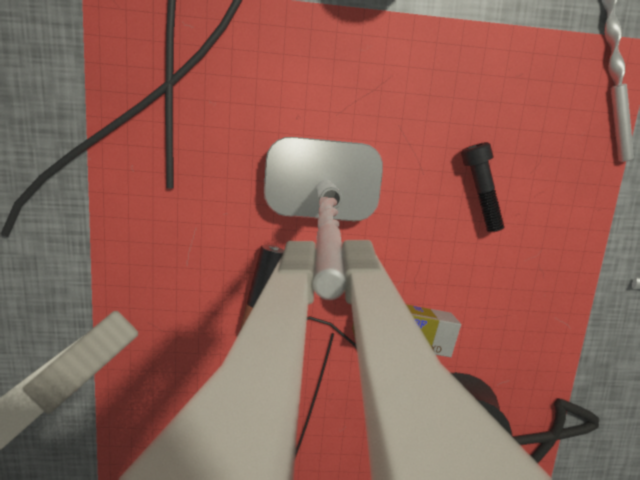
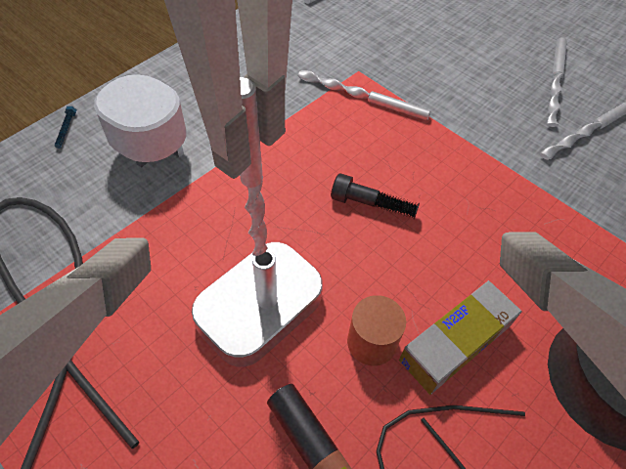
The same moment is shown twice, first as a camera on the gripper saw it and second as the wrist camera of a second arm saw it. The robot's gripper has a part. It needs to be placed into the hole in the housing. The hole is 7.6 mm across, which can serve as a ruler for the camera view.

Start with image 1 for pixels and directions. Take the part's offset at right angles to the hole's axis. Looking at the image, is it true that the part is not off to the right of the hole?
Yes
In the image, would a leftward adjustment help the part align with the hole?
No
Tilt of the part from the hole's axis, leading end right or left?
Right
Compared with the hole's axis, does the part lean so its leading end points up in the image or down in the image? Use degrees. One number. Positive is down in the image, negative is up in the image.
-3
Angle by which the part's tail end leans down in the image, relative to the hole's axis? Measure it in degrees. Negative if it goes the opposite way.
3
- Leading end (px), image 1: [328, 201]
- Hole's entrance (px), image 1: [331, 198]
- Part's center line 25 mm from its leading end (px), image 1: [328, 215]
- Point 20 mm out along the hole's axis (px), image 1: [335, 205]
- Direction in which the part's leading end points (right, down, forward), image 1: [0.01, -0.28, 0.96]
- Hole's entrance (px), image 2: [263, 258]
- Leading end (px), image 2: [259, 251]
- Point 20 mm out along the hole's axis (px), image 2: [261, 231]
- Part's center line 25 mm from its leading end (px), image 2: [256, 219]
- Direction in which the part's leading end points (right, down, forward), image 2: [-0.04, 0.48, 0.87]
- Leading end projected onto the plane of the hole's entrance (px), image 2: [260, 262]
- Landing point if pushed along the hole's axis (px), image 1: [326, 199]
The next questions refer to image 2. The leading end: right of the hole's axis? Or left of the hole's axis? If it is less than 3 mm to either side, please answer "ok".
ok
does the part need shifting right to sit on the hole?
yes
